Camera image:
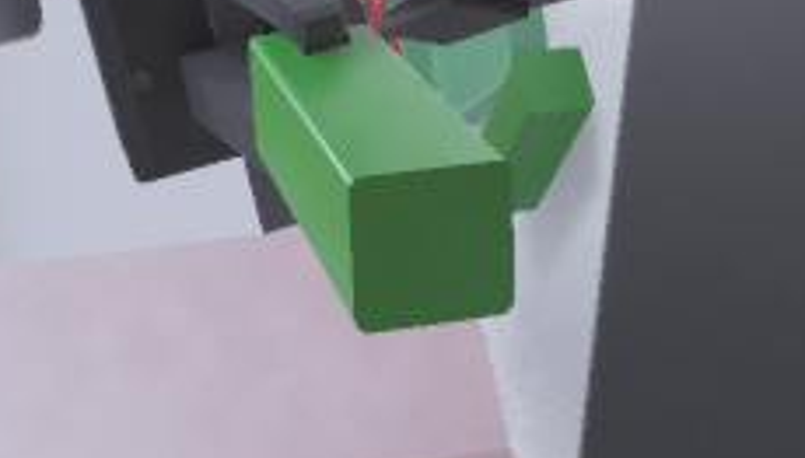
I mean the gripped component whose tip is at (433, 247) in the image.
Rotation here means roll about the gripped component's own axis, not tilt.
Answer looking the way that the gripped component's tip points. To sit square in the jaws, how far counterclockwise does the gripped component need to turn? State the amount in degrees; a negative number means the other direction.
-9
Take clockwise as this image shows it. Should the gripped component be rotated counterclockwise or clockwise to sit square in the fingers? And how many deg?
9° counterclockwise
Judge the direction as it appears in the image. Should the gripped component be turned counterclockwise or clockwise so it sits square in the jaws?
Counterclockwise
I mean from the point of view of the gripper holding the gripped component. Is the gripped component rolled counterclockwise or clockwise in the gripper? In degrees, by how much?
9° counterclockwise
